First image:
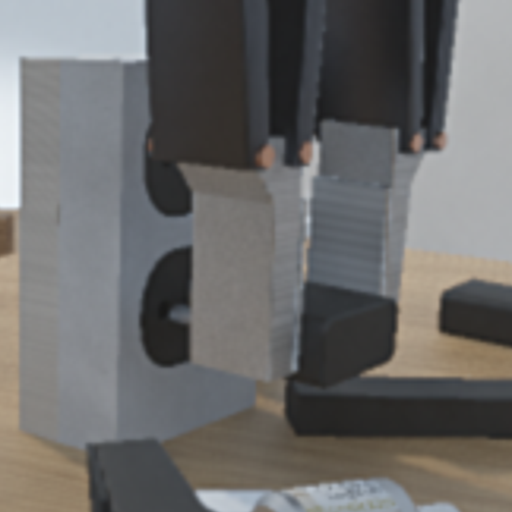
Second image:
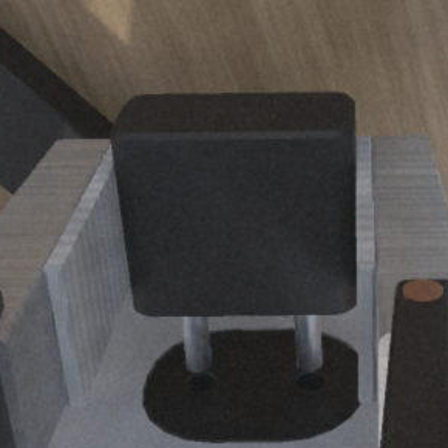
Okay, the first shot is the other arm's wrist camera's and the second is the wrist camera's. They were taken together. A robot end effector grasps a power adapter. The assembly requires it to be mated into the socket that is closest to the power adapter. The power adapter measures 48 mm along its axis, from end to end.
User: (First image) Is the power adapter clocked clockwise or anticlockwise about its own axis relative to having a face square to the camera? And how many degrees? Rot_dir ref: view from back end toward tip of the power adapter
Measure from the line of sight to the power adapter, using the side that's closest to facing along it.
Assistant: Anticlockwise, 16°
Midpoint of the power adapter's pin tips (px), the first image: (197, 306)
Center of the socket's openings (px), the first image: (187, 304)
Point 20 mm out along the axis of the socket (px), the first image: (252, 318)
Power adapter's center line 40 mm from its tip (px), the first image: (334, 336)
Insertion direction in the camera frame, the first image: [-0.75, -0.25, 0.61]
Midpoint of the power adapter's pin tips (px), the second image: (254, 366)
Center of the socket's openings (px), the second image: (255, 380)
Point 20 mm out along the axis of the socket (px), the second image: (248, 284)
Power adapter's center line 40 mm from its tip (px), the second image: (239, 158)
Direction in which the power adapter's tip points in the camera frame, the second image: [0.01, 0.89, 0.45]
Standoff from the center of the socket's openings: 0.003 m
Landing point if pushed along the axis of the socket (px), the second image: (255, 381)
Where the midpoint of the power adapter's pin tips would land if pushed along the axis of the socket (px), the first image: (187, 304)
